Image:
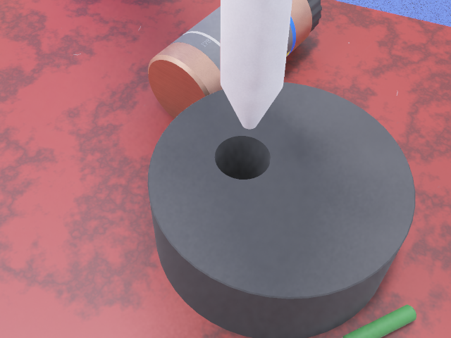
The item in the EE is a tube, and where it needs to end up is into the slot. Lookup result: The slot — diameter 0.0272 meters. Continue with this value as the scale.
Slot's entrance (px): (242, 157)
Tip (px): (249, 124)
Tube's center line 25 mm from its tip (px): (251, 78)
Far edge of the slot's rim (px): (244, 135)
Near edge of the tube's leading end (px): (248, 129)
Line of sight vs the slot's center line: 38.6 degrees
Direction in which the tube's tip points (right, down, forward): [-0.02, 0.69, 0.72]
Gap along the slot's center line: 24 mm
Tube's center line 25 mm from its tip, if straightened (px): (252, 83)
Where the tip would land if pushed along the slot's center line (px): (246, 157)
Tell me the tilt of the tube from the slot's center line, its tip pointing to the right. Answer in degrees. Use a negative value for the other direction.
1.3
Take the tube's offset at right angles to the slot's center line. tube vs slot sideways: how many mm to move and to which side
2 mm, left
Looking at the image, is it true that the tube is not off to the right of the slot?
No
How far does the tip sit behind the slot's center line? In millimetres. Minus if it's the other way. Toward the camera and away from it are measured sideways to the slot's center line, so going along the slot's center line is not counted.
0
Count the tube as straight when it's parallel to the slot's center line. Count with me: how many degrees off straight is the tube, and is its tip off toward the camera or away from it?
7.2 degrees, toward the camera.
